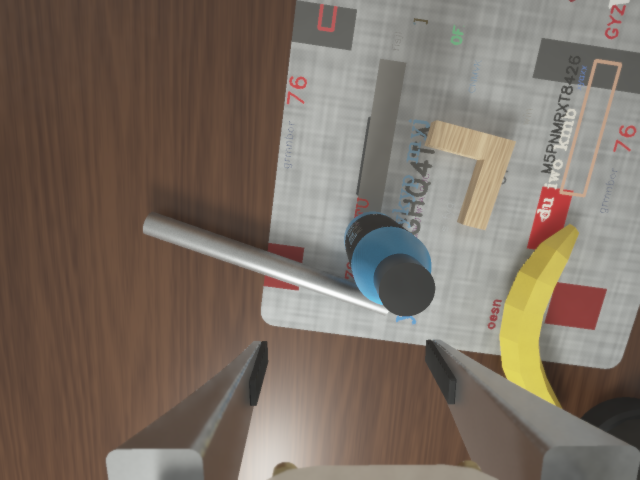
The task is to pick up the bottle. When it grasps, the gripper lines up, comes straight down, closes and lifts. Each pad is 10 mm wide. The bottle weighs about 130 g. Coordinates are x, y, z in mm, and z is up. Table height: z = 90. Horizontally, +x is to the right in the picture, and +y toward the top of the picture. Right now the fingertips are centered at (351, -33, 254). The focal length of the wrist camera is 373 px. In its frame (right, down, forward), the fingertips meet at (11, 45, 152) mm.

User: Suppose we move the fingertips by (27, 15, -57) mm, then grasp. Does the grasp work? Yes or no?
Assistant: Yes

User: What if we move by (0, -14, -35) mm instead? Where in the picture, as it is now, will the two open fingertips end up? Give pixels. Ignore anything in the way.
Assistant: (278, 342) and (404, 341)

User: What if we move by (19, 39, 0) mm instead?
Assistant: (314, 259) and (480, 258)
